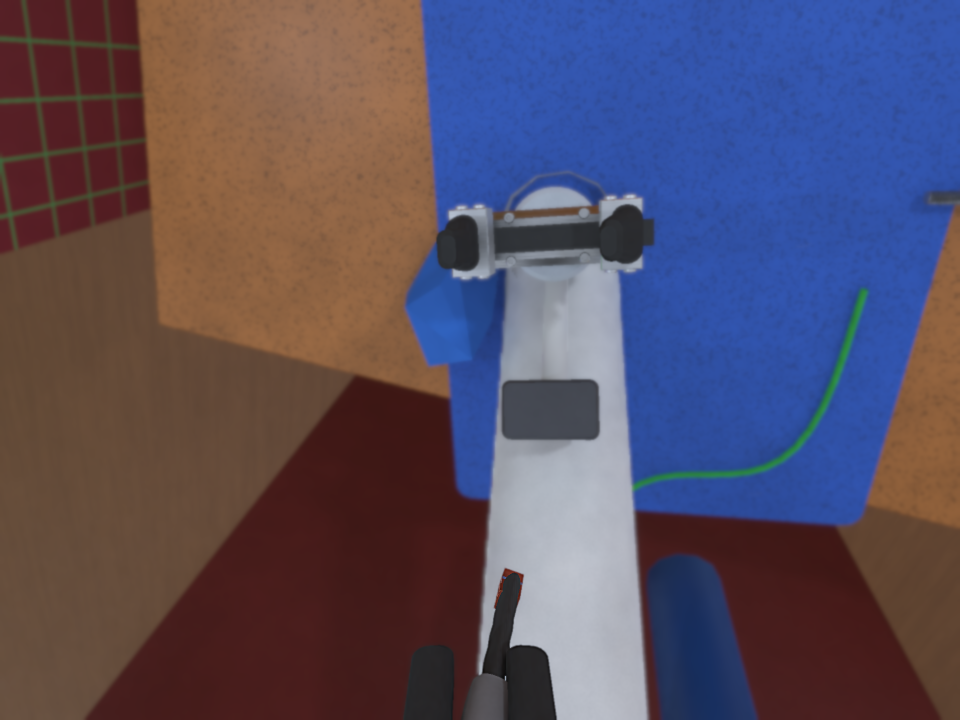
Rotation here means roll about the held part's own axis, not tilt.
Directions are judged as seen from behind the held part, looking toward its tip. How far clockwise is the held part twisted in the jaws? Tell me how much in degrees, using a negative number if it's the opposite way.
+16

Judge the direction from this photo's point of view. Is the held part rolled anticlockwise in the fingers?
No
